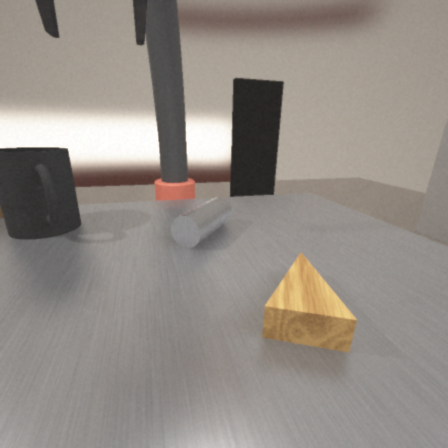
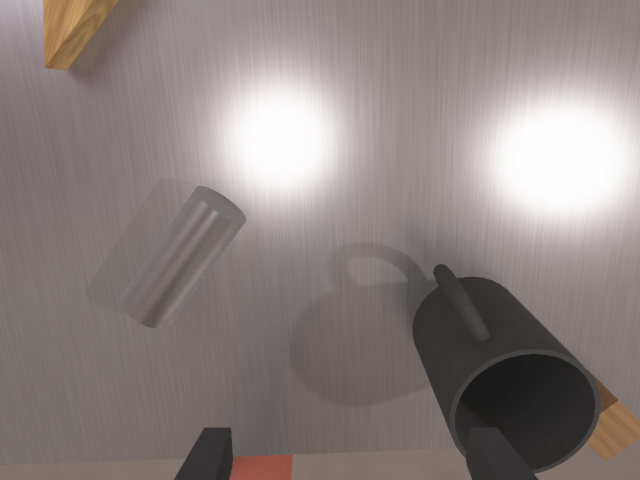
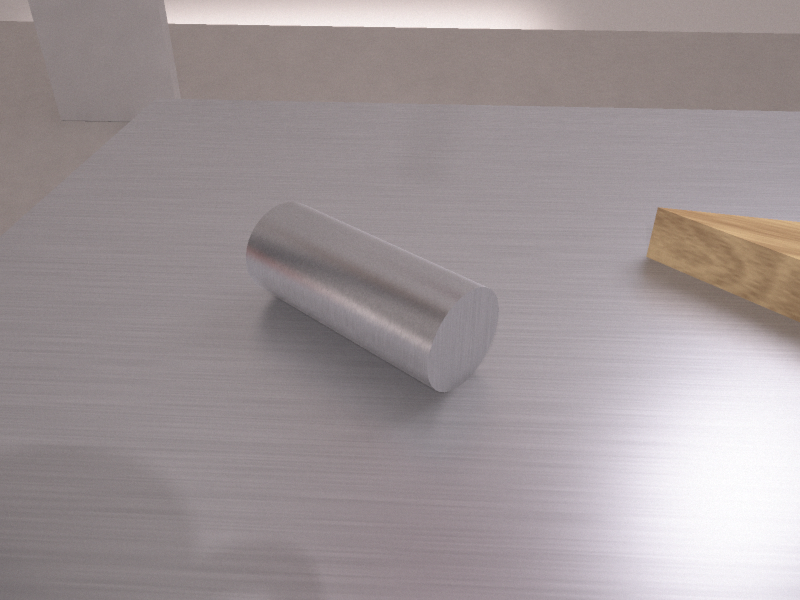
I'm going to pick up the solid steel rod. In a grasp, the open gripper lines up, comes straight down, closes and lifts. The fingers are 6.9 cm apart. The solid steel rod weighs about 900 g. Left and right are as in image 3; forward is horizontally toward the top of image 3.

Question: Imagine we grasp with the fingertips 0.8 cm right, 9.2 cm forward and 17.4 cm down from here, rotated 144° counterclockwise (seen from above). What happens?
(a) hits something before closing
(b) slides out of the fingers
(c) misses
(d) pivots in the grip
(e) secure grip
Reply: b
